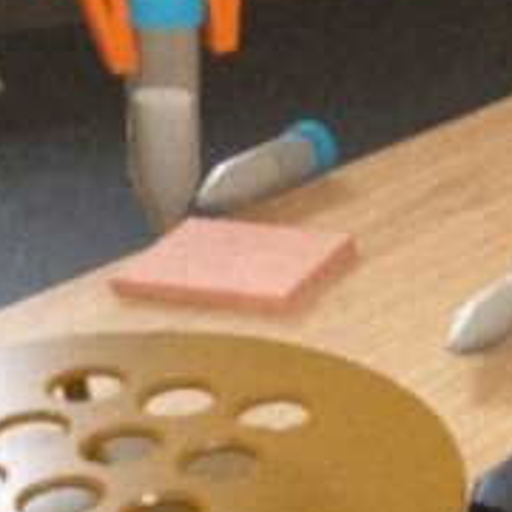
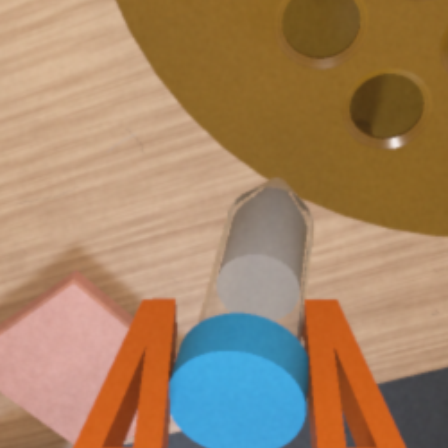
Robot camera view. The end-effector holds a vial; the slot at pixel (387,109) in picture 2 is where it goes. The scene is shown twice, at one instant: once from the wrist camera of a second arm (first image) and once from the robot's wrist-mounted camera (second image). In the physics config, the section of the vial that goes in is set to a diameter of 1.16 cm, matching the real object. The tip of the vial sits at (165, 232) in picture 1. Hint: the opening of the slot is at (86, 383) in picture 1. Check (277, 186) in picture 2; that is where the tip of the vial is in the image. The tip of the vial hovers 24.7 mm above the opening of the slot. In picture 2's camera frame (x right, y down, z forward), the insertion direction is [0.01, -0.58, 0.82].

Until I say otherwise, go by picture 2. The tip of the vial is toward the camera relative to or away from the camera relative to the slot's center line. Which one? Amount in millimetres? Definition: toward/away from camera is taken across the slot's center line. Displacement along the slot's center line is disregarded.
4.1 mm toward
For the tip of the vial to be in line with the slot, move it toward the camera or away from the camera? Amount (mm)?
4.1 mm away
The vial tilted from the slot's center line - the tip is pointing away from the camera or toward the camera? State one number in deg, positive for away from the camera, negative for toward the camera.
5
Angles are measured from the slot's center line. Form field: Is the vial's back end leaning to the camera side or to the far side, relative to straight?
The back end leans 5° to the camera side.
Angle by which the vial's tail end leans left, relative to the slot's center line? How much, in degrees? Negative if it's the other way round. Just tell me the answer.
5
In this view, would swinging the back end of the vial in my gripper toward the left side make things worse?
Yes
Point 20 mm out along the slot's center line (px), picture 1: (67, 279)
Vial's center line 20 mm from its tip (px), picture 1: (163, 122)
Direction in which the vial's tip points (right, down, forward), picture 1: [-0.10, 0.85, 0.51]
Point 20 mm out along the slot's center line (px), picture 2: (402, 175)
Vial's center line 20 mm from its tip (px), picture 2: (261, 267)
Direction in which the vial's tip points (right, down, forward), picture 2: [0.12, -0.52, 0.85]
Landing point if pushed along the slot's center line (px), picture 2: (275, 103)
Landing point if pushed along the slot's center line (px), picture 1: (185, 359)
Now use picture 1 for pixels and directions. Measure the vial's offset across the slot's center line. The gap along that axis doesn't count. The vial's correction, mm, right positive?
-17.8 mm
